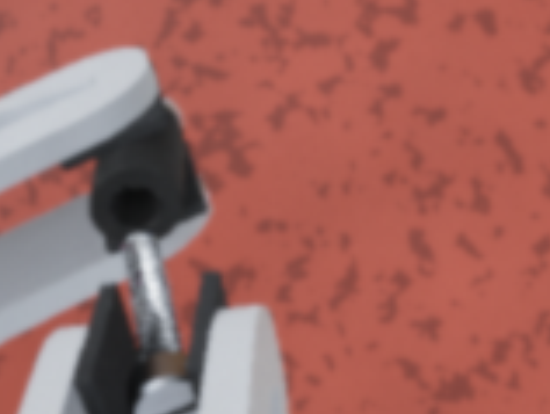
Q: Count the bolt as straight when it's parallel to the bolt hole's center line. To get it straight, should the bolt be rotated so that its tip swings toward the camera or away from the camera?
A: Toward the camera

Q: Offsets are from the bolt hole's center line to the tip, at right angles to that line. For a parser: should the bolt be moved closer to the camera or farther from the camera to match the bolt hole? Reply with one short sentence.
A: It should be moved closer to the camera.

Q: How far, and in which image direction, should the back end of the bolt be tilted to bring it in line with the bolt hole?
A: 7° to the left

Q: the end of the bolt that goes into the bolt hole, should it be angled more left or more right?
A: right

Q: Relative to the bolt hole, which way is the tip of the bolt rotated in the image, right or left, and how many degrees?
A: Left, 7 degrees

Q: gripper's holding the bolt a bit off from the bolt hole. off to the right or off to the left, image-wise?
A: to the right

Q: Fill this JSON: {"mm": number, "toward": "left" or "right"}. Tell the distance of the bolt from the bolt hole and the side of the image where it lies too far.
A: {"mm": 1, "toward": "right"}
